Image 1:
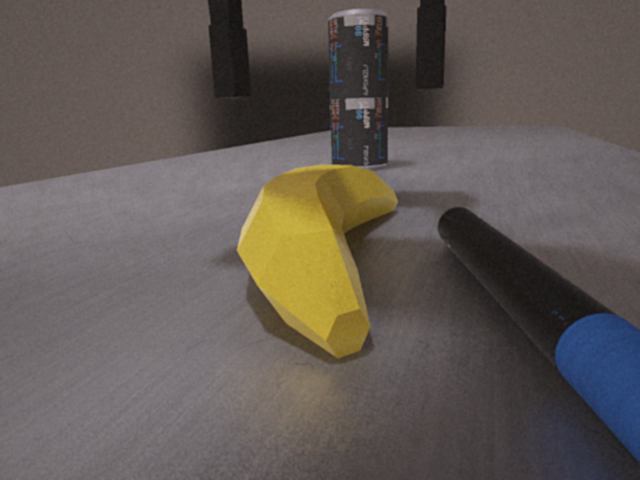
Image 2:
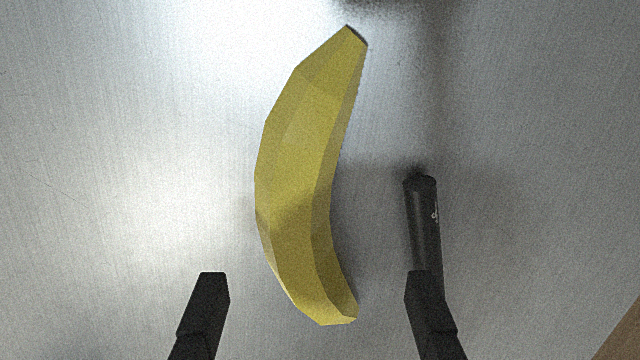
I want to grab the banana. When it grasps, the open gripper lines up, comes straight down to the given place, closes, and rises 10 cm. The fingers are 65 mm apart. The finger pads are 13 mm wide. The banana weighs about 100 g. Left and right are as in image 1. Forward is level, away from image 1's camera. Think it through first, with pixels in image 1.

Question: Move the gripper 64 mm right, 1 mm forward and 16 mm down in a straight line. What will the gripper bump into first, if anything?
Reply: Path of the gripper's tip: (326, 93) to (497, 131)
Height above the table: 61 mm to 45 mm
Nothing is in the way.
Answer: Nothing
